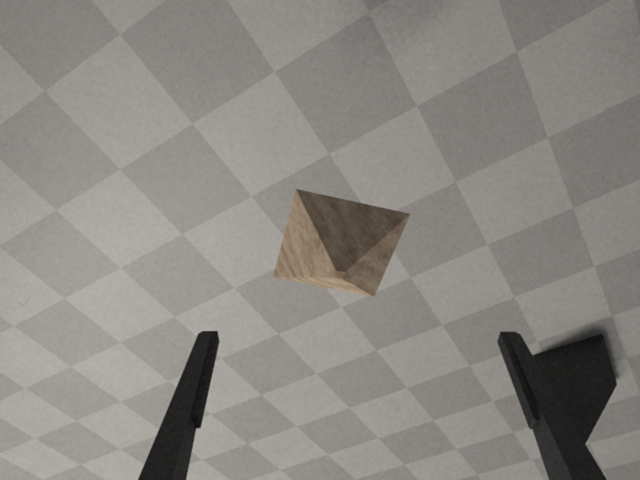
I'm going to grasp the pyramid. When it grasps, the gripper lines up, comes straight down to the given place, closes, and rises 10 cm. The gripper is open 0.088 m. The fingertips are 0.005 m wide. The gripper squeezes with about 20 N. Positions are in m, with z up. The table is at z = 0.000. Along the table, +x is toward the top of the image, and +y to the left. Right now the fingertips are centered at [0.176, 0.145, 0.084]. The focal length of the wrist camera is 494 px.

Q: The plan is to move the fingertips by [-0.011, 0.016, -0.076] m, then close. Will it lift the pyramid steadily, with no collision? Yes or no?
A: No
